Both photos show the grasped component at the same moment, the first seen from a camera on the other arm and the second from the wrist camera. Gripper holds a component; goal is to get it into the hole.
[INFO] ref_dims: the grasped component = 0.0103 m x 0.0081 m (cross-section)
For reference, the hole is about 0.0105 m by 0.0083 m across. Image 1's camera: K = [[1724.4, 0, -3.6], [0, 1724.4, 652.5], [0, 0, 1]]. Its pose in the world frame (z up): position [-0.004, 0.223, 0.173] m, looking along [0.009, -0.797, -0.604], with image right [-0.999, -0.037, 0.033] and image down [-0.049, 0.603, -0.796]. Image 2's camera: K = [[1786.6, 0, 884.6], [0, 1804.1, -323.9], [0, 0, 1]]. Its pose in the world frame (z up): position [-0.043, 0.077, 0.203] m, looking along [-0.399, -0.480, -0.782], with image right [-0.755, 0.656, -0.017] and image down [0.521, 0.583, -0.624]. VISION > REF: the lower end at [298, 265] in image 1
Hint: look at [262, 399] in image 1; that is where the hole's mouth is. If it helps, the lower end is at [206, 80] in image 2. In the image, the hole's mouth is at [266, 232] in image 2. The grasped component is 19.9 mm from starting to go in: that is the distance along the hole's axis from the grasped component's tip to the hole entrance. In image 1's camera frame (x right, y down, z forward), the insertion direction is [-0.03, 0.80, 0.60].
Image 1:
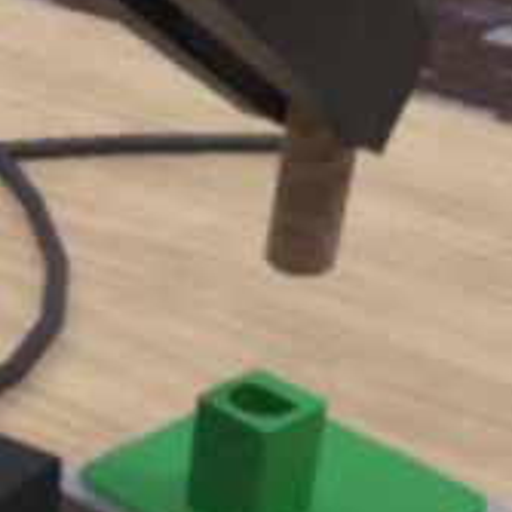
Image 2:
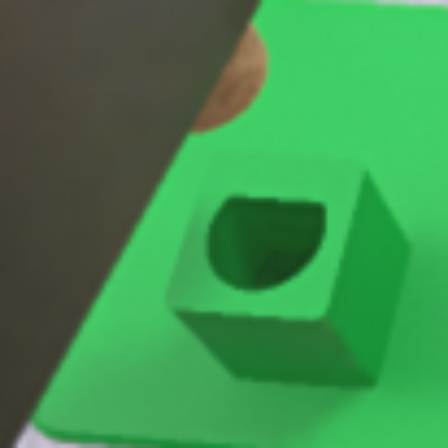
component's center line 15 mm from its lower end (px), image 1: [317, 162]
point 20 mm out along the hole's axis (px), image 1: [280, 274]
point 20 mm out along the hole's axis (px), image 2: [194, 135]
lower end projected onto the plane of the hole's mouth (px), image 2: [275, 180]
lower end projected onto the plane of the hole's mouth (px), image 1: [280, 388]

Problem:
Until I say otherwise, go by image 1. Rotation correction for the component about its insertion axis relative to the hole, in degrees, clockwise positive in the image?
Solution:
+4.7

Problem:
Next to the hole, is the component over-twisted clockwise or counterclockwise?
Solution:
counterclockwise

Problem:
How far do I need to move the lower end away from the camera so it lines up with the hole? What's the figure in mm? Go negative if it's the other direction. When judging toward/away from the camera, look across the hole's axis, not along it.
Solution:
-4.1

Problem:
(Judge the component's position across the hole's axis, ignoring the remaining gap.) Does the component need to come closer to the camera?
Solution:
Yes.

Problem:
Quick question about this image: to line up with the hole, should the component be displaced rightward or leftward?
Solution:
It should be displaced leftward.

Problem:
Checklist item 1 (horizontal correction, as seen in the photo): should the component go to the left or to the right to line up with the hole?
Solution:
Left
